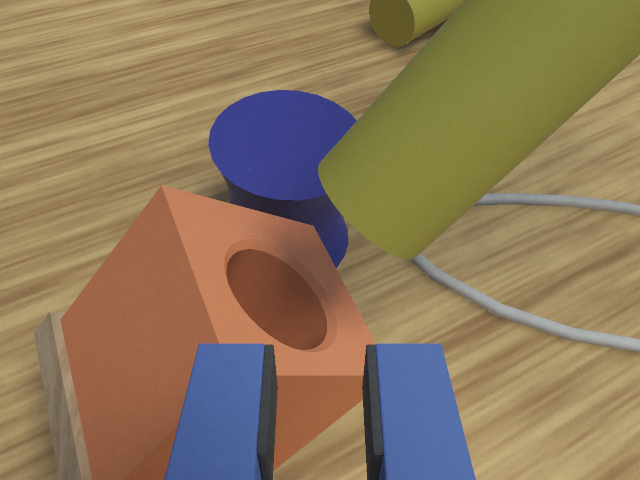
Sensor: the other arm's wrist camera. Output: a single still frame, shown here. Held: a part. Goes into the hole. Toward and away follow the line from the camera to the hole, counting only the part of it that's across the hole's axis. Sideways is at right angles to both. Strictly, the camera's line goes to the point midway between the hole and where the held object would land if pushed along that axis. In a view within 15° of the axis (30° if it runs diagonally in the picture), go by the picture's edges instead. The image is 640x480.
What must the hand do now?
It's lined up and straight, so guide it straight in.
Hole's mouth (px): (283, 292)
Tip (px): (370, 207)
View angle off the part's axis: 69.7°
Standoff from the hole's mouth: 30.0 mm
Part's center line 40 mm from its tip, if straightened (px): (518, 58)
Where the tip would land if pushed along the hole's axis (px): (283, 293)
